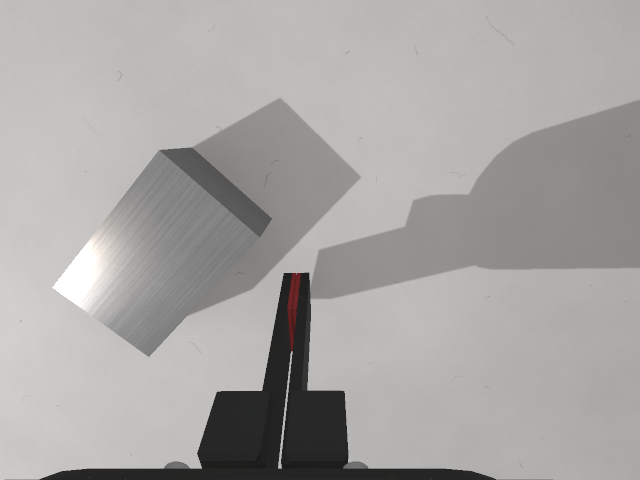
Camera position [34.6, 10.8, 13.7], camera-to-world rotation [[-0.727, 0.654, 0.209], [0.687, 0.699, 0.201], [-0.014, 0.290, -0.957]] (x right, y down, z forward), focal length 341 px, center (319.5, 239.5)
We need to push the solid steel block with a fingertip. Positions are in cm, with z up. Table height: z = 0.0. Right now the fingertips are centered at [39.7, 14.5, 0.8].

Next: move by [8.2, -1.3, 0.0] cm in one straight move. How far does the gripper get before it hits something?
All the way
